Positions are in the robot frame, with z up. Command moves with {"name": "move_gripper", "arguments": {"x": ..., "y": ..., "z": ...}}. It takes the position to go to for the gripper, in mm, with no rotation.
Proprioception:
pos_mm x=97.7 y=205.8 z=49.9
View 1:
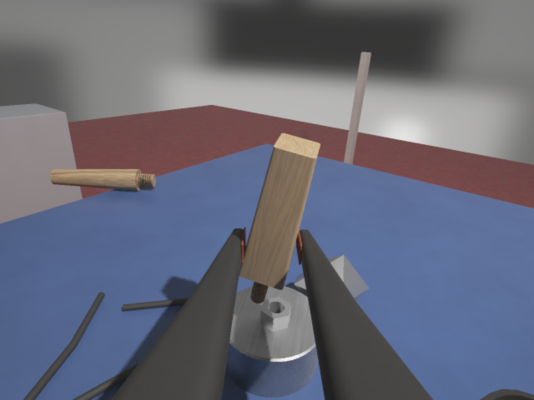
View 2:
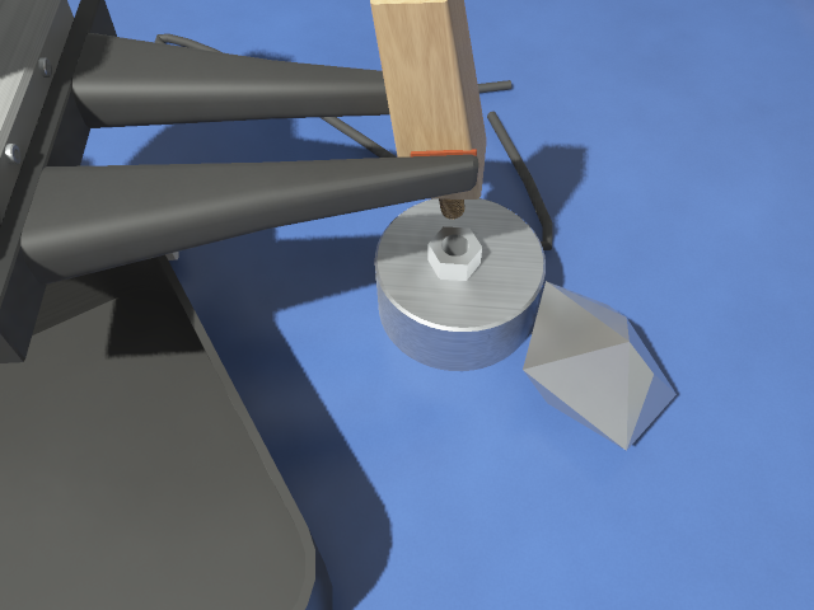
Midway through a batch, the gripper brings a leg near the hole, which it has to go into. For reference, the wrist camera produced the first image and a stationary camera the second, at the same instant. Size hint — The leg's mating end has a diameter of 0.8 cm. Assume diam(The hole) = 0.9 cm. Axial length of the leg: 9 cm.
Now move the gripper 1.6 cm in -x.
{"name": "move_gripper", "arguments": {"x": 81.7, "y": 205.8, "z": 49.9}}
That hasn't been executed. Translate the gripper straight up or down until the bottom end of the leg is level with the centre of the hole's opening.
{"name": "move_gripper", "arguments": {"x": 97.7, "y": 205.8, "z": 44.4}}
